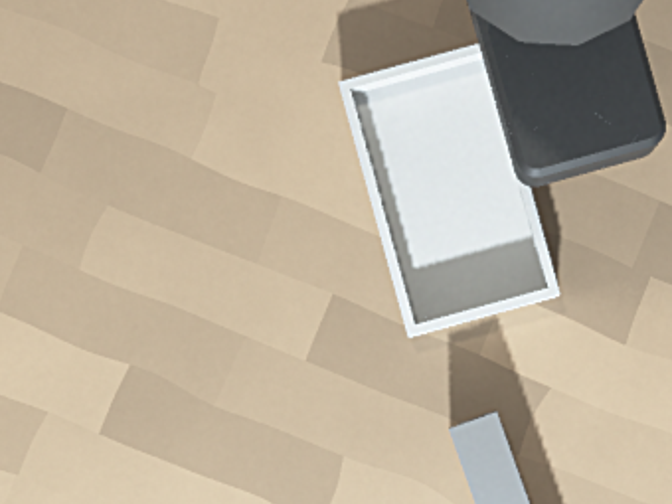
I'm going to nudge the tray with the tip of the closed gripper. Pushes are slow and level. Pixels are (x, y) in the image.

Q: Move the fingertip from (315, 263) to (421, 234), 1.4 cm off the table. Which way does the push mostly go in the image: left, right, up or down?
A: right

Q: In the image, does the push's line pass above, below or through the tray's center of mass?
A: Below it

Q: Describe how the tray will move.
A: It slides, and turns counterclockwise by about 10° (seen from above).
